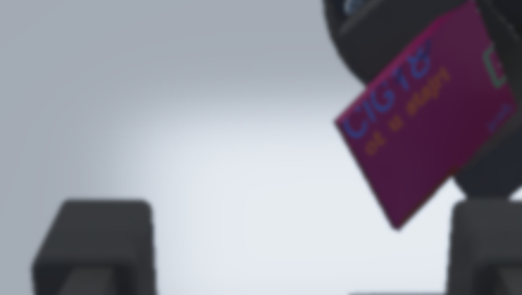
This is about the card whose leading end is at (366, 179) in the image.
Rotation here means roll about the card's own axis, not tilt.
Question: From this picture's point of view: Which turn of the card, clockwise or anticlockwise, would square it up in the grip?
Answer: anticlockwise
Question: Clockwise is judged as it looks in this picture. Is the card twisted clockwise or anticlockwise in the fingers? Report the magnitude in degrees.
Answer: 26.2° clockwise
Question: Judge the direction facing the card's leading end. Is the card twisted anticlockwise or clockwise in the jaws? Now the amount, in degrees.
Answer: 26.2° clockwise
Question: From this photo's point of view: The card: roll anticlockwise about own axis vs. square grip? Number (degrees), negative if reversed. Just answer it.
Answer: -26.2
